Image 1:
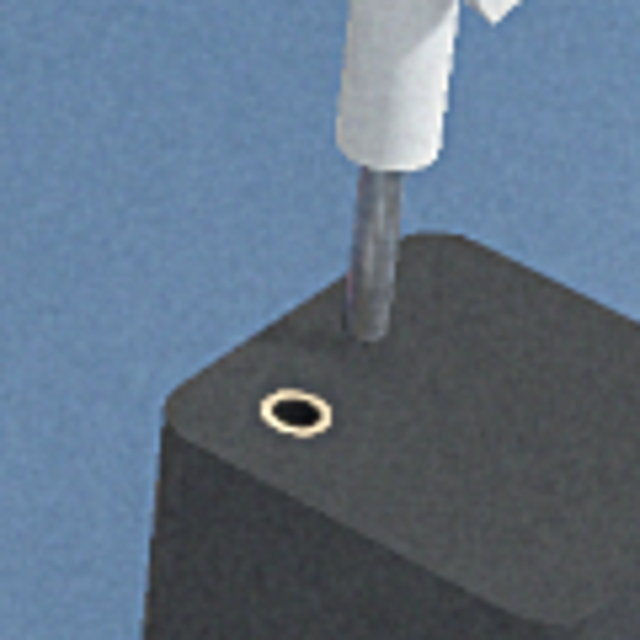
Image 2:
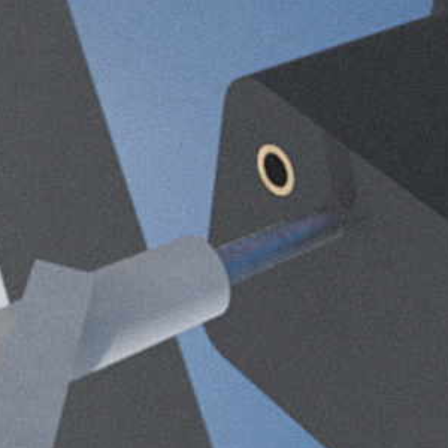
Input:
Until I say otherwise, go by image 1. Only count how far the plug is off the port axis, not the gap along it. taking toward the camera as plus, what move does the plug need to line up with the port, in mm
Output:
+11.1 mm
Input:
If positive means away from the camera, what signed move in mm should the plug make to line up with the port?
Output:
-11.1 mm
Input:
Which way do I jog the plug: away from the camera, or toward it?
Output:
toward
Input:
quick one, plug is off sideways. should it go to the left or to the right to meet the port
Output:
to the left
